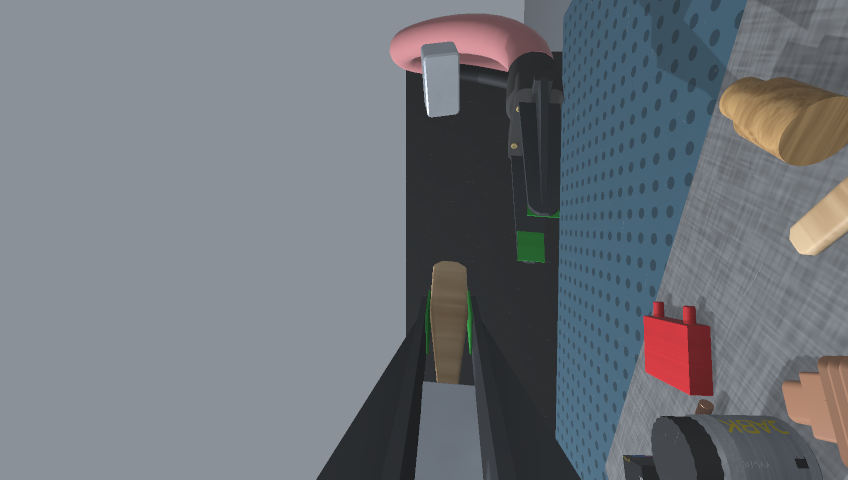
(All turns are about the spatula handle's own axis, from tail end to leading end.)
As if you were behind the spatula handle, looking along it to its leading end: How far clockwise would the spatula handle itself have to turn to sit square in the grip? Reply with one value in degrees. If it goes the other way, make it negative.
-6.1
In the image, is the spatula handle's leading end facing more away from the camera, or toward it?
away
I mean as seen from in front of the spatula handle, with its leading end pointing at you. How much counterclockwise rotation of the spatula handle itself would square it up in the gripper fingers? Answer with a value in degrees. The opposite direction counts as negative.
-6.1
